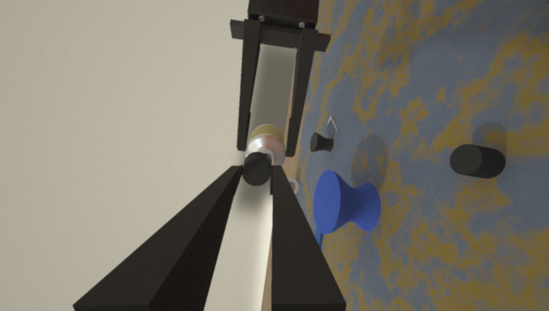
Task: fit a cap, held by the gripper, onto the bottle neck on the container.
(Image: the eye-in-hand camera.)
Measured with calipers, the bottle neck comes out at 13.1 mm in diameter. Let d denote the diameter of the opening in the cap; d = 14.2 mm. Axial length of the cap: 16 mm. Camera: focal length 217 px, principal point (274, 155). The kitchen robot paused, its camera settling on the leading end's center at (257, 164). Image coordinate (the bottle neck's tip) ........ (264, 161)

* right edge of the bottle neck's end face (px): (273, 162)
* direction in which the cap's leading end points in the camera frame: [-0.04, -0.32, 0.95]
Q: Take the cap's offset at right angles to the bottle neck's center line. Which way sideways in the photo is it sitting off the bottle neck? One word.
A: left
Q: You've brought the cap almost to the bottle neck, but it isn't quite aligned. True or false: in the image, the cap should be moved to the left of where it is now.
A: False
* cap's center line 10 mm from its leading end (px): (256, 169)
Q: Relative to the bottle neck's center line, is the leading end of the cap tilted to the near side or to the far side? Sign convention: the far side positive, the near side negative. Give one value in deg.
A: 1
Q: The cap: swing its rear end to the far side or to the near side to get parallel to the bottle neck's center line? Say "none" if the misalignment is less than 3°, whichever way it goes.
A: none
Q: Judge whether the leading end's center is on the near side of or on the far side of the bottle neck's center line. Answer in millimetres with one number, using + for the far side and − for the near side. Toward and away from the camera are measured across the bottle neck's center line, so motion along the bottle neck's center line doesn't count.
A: 1.0
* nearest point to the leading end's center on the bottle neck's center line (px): (264, 163)
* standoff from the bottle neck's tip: 4.5 mm
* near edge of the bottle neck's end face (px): (266, 153)
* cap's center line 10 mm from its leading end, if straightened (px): (256, 169)
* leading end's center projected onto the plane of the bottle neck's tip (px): (257, 161)
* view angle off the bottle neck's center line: 21°
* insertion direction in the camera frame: [0.00, -0.32, 0.95]
